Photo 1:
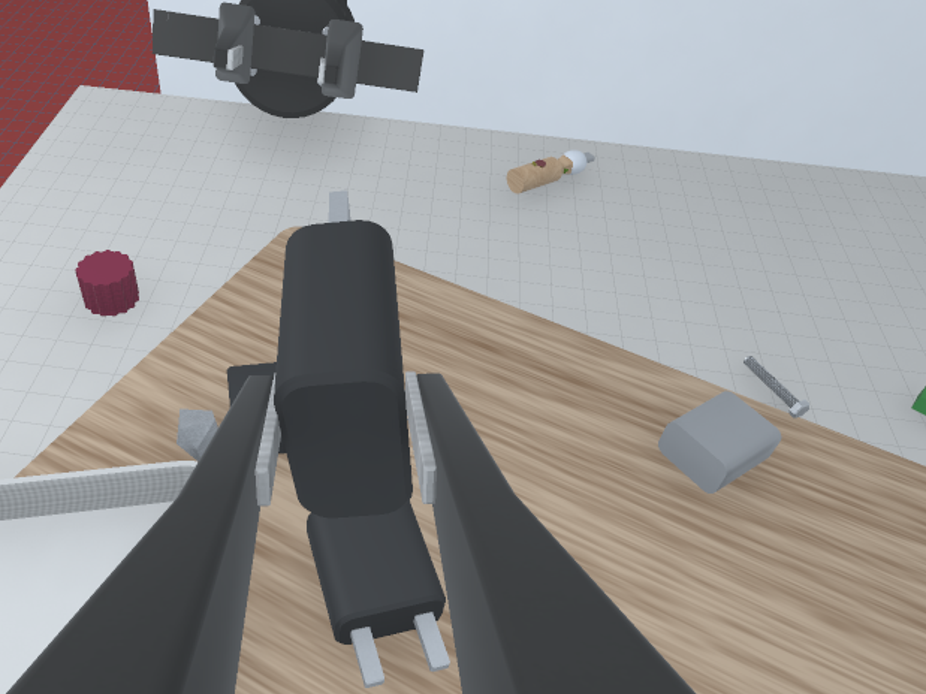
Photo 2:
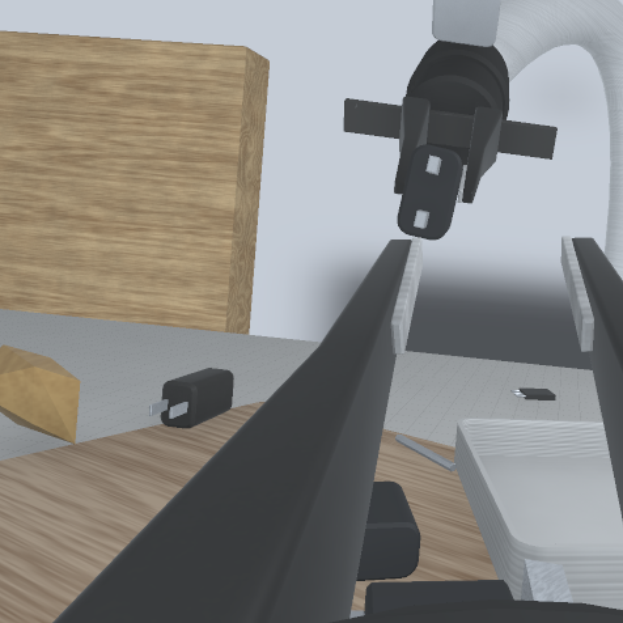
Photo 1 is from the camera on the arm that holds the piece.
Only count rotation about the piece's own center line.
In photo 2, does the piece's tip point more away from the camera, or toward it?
Toward
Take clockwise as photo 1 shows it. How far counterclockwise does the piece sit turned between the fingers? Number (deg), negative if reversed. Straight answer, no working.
+6
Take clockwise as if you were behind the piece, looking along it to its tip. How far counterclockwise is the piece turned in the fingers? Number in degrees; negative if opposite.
+6
